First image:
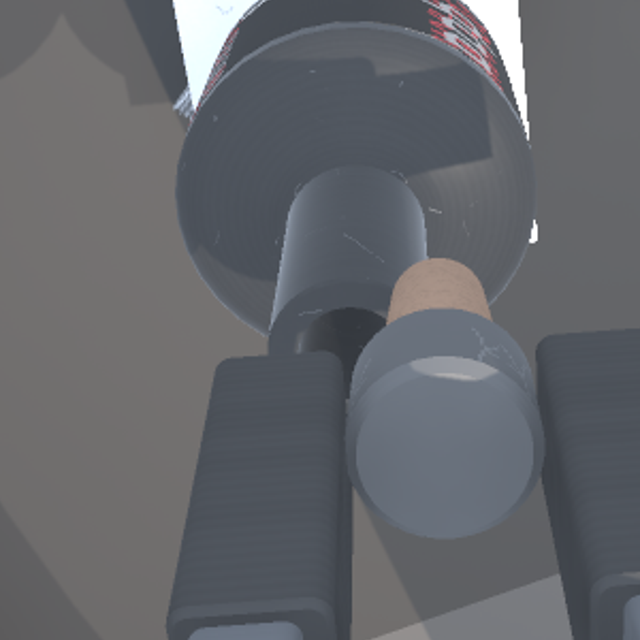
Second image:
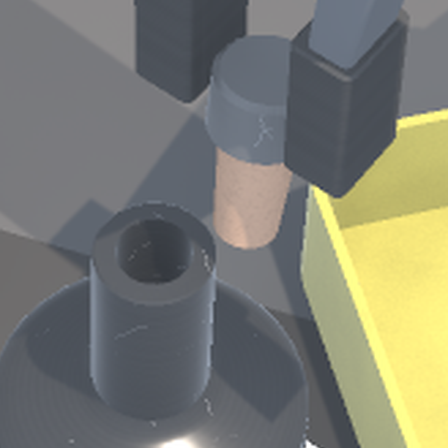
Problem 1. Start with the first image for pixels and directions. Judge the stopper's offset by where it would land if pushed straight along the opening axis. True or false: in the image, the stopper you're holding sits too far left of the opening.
False

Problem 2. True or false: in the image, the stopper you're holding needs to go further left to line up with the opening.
True

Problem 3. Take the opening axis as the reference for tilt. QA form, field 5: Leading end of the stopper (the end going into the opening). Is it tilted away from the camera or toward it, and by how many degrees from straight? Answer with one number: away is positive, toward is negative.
7°

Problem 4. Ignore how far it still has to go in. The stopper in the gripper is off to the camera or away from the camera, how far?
To the camera, 10 mm.

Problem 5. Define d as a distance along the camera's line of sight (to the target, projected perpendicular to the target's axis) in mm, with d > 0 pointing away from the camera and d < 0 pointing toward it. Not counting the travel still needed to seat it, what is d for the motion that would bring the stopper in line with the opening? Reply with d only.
10
